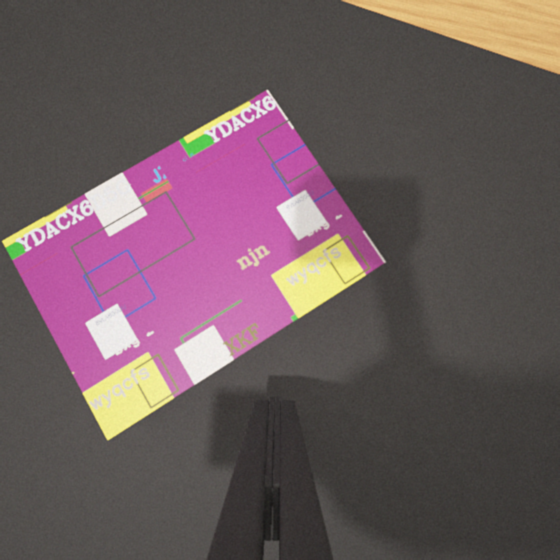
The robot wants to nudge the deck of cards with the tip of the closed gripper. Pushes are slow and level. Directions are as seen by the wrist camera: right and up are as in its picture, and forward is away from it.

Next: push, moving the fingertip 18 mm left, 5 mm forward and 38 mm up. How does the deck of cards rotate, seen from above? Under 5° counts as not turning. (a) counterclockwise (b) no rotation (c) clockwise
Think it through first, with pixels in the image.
The push goes from (274, 418) to (220, 299).
In the image, it goes mostly up.
The center of mass is at (201, 257).
The push's line passes through the center of mass.
Pushing up, through the center of mass, slides it with almost no turn.
Answer: b

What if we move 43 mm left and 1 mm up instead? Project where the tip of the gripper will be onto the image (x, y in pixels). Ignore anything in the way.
(142, 414)
